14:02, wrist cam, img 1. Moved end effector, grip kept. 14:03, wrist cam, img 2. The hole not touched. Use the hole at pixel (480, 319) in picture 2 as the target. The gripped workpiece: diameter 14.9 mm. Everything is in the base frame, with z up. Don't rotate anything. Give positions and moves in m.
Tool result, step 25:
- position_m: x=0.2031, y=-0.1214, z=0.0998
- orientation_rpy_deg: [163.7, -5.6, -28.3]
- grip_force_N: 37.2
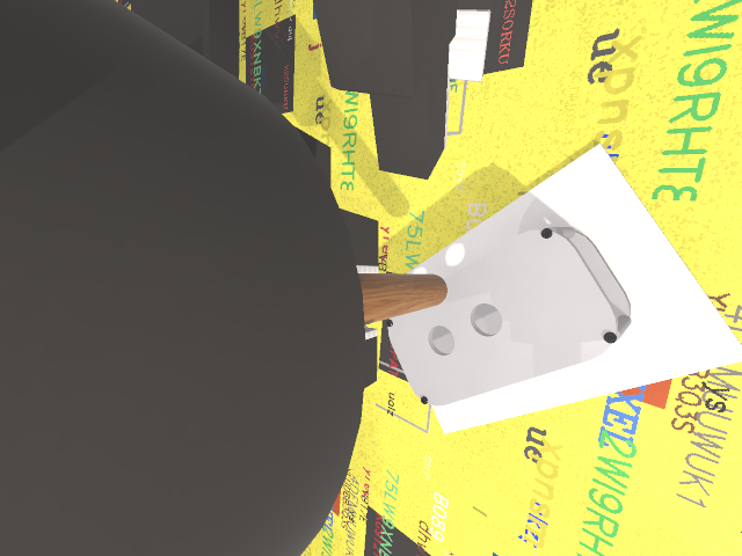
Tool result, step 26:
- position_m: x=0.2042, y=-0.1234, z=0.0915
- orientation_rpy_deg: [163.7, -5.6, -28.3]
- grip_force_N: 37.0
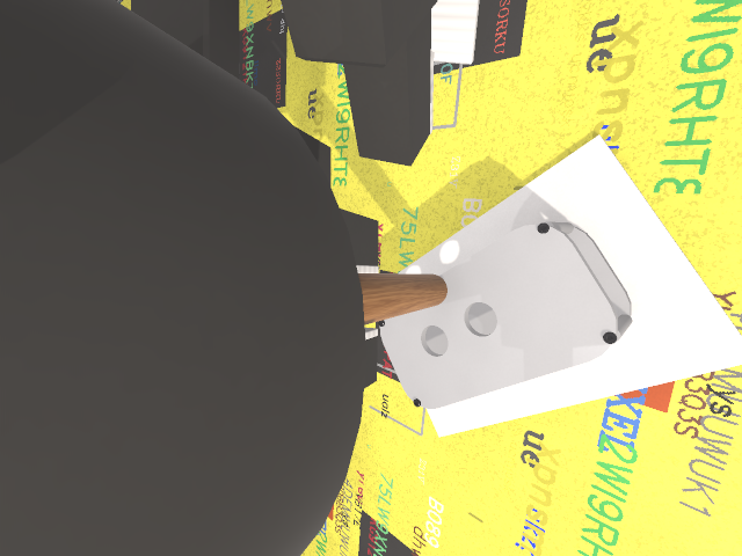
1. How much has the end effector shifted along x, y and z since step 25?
x=0.0011, y=-0.0020, z=-0.0083
